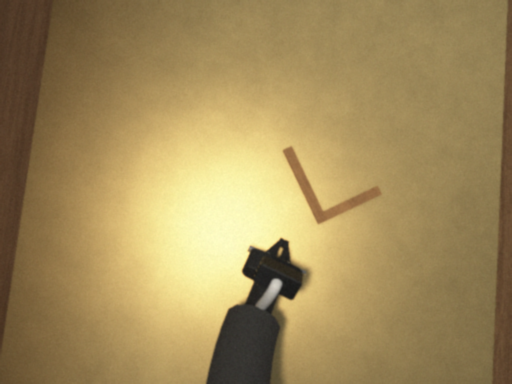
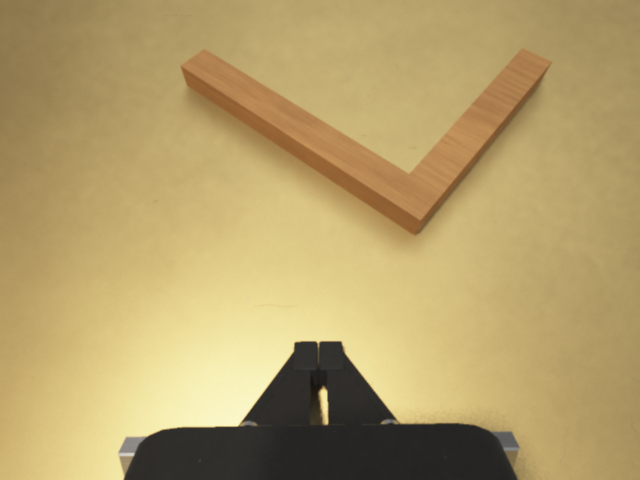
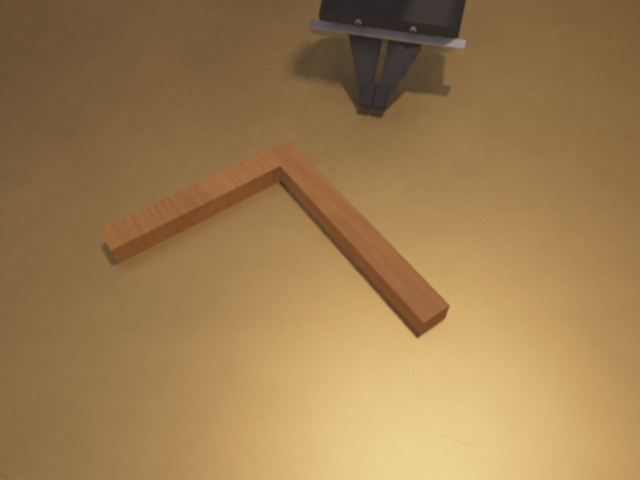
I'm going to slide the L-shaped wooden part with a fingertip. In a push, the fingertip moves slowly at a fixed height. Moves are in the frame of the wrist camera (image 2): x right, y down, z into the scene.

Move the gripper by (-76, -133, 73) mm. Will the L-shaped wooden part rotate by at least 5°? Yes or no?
No

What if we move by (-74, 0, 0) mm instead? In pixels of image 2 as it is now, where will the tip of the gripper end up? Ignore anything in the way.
(108, 349)
